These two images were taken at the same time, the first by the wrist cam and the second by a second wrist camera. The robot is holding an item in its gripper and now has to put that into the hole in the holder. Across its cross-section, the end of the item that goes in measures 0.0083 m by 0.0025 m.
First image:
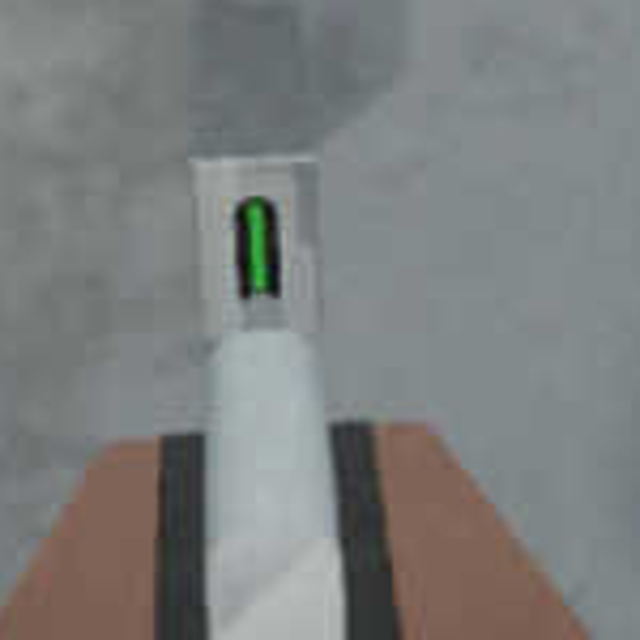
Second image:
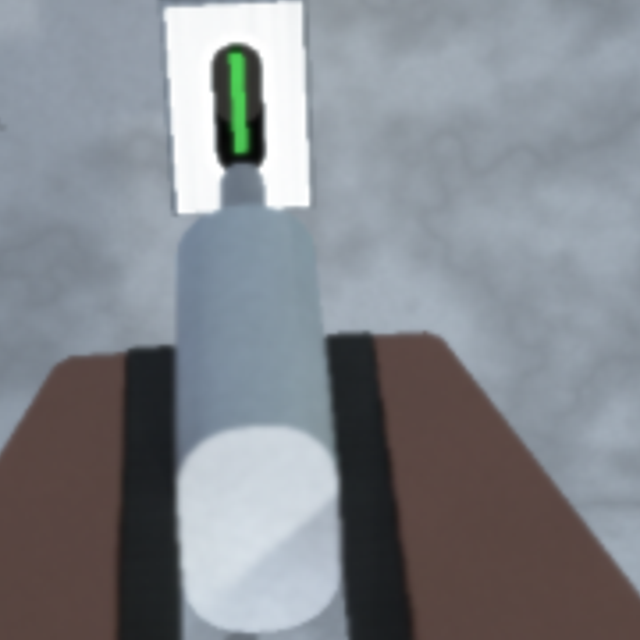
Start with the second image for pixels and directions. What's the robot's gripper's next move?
It's lined up and straight, so push it straight in.
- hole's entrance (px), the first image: (257, 253)
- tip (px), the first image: (263, 348)
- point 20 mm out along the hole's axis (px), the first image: (265, 399)
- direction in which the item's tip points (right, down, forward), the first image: [-0.15, -0.41, 0.90]
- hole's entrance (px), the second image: (238, 109)
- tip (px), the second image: (244, 228)
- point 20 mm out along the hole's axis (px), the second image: (246, 281)
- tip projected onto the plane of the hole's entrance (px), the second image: (239, 112)
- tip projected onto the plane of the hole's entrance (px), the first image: (257, 250)
